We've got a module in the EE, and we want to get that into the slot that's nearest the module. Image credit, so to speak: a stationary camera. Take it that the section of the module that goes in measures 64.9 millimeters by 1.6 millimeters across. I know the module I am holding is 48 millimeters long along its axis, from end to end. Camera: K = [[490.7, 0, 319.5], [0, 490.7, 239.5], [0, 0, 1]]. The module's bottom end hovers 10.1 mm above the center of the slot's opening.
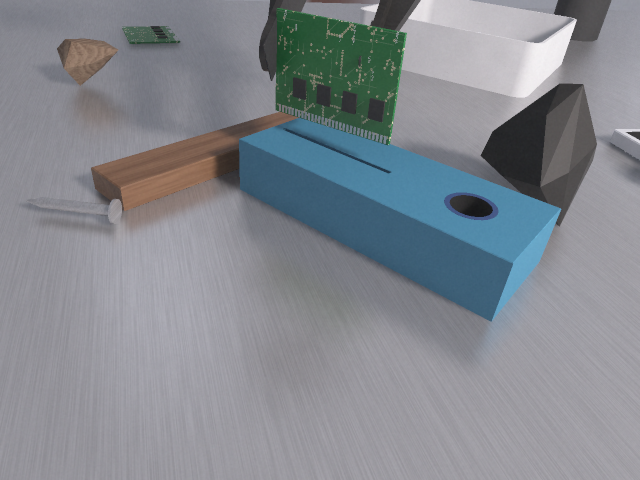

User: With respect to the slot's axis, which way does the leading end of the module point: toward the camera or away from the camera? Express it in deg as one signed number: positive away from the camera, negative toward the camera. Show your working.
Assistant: Leading end at [329, 126]
30 mm back along its center line: [334, 62]
If it were straight, that would be at [335, 62]
The difference has a component of 0.2 px away from the camera
At about 0.61 px/mm, that's 0.2 / 0.61 = 0.3 mm
Its back end leans asin(0.3 / 30) = 1° that way, so its leading end points toward the camera
Answer: -1
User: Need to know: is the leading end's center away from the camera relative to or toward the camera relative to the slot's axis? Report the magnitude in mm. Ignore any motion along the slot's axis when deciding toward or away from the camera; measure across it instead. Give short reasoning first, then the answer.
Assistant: Leading end at [329, 126], slot at [333, 149]
Gap along the axis ≈ 10.1 mm
Pushed straight in, it lands at [327, 146]
Its miss has a component of 2.4 px away from the camera
Scale that way ≈ 0.85 px/mm
Offset = 2.4 / 0.85 = 2.8 mm
Answer: away, 2.8 mm
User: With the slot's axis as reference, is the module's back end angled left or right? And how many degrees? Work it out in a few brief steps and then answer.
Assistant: Leading end at [329, 126]
30 mm back along its center line: [334, 62]
If it were straight, that would be at [335, 62]
The difference has a component of 0.9 px left
At about 2.25 px/mm, that's 0.9 / 2.25 = 0.4 mm
Its back end leans asin(0.4 / 30) = 1° that way, so its leading end points right
Answer: left, 1°
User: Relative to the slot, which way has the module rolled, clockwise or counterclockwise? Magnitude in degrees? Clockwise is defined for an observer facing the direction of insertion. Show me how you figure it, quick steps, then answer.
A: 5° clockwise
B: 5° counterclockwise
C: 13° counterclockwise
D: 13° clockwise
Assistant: Across its leading end, its midline runs from [278, 110] to [386, 144]
Matched to the slot, that would run from [281, 109] to [383, 146]
So it's rolled about 5° counterclockwise
Answer: B
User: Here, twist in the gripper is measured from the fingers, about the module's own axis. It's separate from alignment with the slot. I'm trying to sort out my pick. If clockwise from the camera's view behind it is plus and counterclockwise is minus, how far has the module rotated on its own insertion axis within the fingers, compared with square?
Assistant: 18°
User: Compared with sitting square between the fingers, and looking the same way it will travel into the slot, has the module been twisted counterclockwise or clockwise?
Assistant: clockwise
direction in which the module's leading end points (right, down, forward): [-0.06, 0.83, 0.56]
